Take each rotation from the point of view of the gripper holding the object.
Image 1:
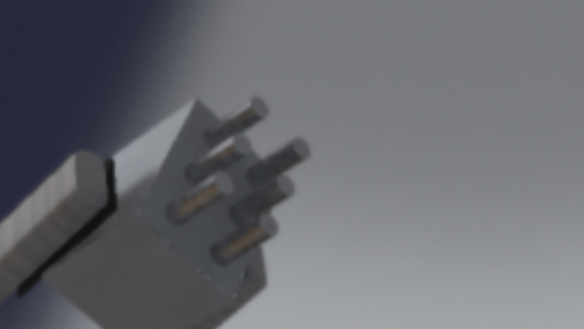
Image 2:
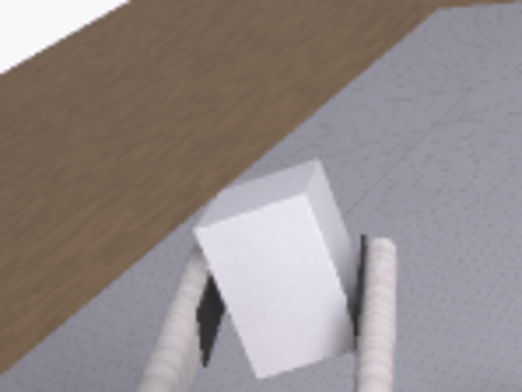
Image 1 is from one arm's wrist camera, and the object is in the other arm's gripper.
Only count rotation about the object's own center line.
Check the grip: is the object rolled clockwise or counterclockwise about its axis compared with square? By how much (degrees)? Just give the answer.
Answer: Counterclockwise, 18.8°
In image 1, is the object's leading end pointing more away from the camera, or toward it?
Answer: Toward
